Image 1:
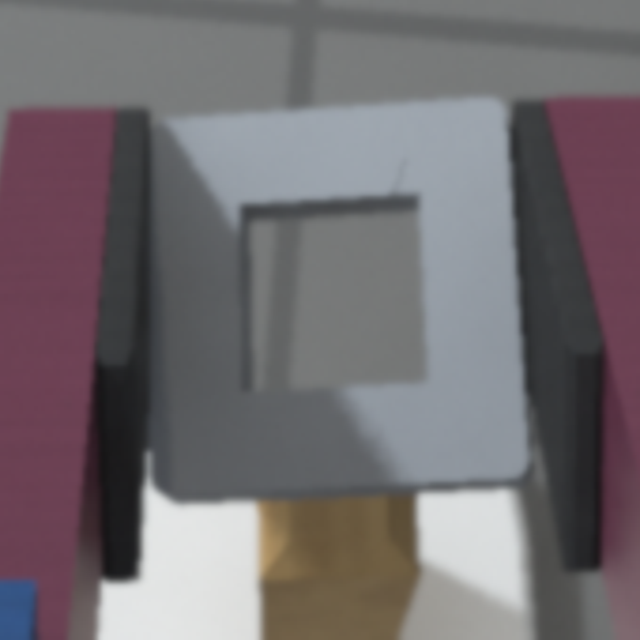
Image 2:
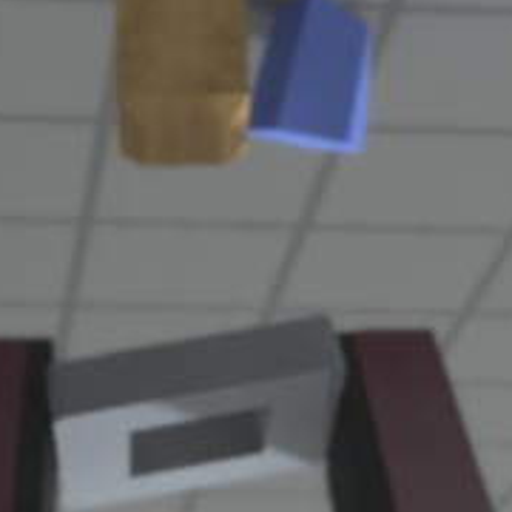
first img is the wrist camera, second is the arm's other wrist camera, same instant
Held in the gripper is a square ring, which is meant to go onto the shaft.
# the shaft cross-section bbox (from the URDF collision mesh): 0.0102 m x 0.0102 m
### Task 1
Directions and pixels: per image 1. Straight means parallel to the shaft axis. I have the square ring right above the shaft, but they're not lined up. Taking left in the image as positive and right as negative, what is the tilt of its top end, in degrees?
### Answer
9°
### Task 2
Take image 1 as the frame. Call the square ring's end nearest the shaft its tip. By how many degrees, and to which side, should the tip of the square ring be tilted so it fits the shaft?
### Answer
9° to the left
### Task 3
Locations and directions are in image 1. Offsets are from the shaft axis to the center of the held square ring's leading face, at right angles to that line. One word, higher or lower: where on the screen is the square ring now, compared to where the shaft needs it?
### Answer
higher
